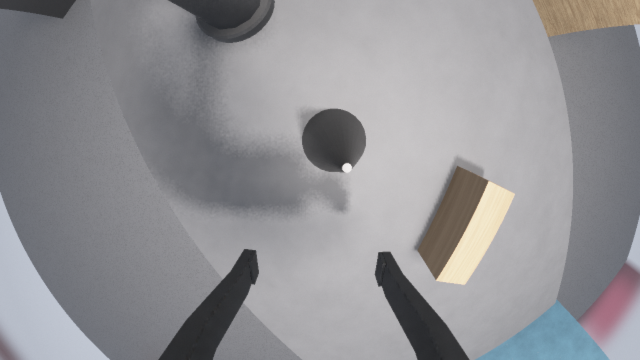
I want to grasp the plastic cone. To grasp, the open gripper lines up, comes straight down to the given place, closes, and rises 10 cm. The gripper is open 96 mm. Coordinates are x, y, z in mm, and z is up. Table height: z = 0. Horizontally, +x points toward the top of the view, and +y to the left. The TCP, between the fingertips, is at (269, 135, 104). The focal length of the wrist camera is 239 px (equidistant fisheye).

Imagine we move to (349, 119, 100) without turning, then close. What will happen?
It's held firmly, and lifts cleanly.

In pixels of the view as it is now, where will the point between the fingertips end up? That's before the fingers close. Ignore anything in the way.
(340, 164)
